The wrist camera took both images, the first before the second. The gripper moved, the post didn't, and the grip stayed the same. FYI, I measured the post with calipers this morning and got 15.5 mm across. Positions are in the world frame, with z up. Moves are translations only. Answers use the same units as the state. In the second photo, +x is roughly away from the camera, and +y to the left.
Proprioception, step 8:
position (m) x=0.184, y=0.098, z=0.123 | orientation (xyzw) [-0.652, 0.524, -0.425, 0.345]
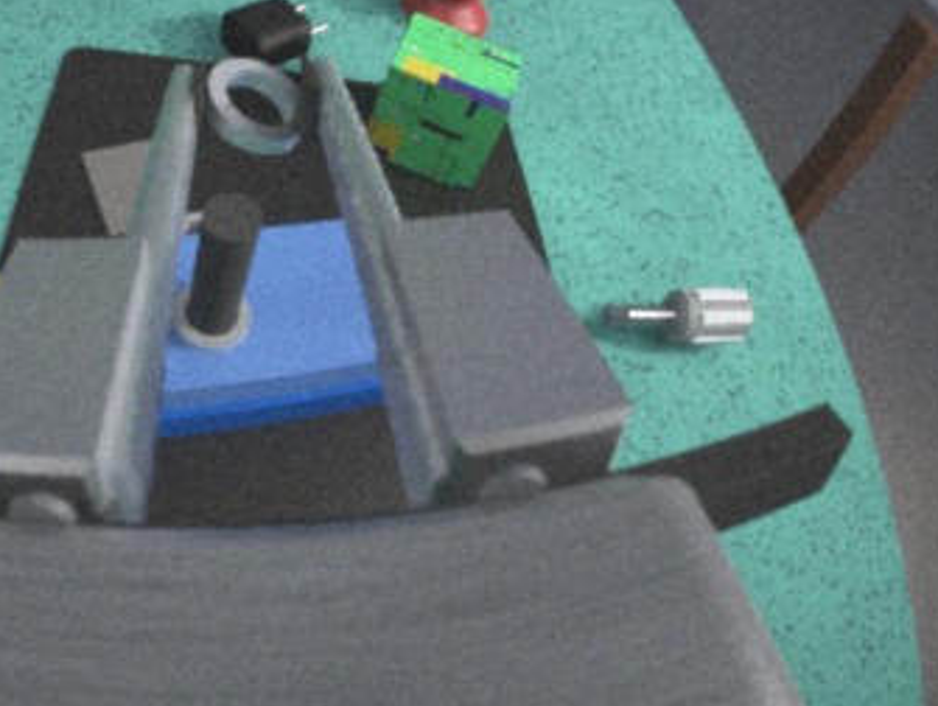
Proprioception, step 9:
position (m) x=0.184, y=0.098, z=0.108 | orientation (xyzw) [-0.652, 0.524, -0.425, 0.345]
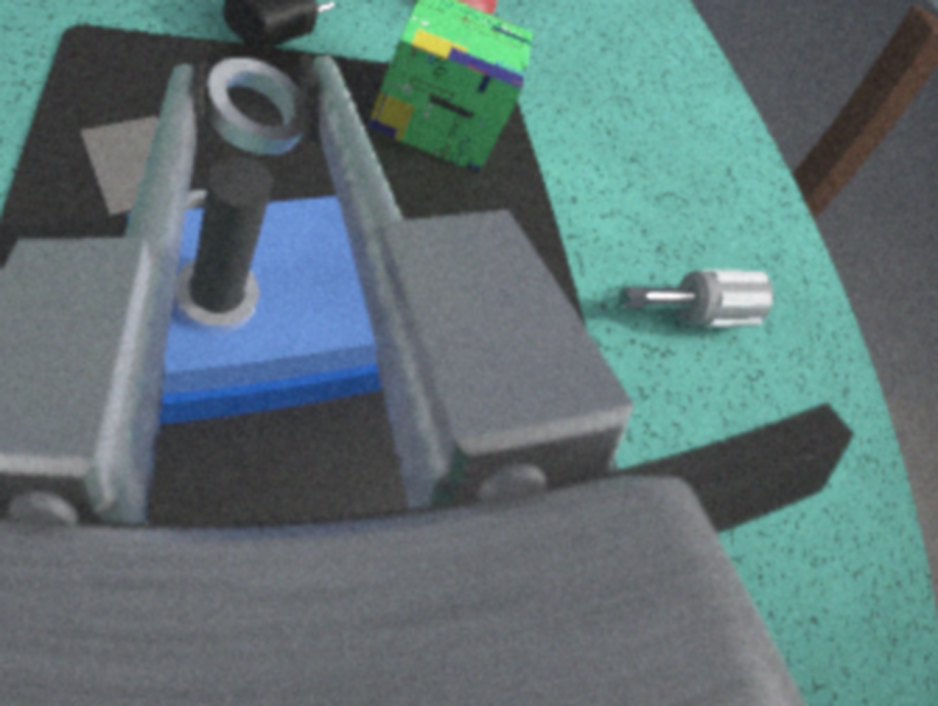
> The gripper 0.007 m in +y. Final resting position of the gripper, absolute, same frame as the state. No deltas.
x=0.184, y=0.105, z=0.108

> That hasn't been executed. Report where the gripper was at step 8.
x=0.184, y=0.098, z=0.123
